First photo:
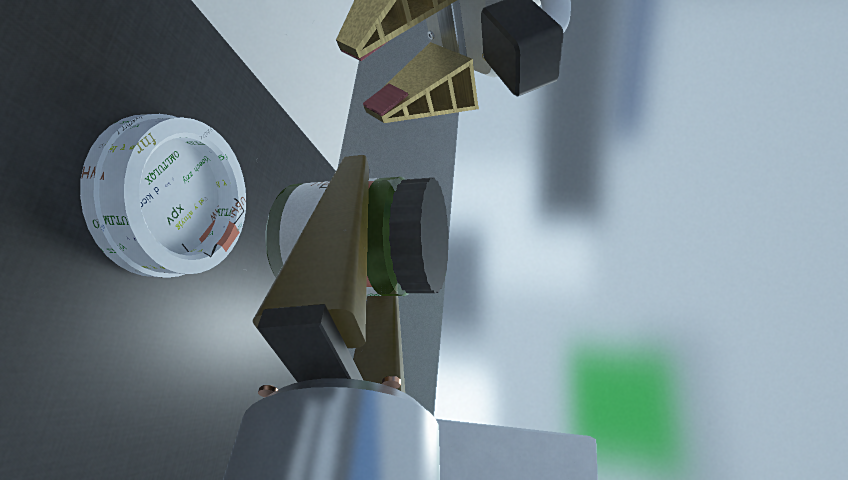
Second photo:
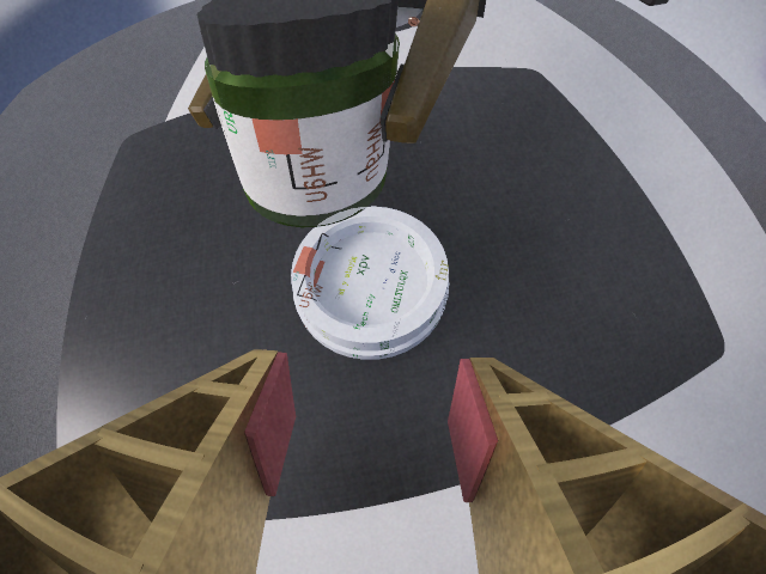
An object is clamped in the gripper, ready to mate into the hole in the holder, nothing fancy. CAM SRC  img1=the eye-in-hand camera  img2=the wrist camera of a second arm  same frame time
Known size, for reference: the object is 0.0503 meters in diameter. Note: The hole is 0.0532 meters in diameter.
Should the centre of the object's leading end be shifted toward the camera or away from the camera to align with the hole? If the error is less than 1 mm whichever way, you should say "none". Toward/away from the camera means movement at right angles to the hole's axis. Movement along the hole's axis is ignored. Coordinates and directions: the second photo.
Toward

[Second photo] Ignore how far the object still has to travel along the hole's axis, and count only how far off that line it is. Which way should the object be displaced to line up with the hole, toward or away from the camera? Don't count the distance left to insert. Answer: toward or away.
toward

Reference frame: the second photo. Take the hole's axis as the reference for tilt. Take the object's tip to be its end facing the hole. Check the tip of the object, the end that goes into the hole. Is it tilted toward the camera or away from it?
Away from it

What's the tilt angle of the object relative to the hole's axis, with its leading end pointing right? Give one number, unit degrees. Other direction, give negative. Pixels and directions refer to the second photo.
-4

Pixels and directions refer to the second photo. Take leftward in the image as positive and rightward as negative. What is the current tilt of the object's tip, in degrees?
4°
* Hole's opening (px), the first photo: (196, 197)
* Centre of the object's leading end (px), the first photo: (298, 239)
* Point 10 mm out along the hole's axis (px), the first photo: (215, 197)
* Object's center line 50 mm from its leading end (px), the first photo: (402, 236)
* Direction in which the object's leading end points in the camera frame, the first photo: [-0.97, 0.03, 0.25]
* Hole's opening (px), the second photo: (369, 266)
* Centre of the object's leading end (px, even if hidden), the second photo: (314, 174)
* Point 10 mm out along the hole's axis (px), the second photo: (368, 254)
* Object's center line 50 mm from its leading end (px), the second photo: (301, 43)
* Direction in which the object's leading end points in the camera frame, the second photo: [-0.06, 0.45, 0.89]
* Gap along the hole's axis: 46 mm
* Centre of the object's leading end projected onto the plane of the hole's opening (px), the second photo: (331, 247)
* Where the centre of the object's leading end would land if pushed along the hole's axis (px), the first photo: (210, 237)

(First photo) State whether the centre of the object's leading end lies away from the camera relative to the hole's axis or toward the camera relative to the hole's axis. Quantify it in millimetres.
Away, 9 mm
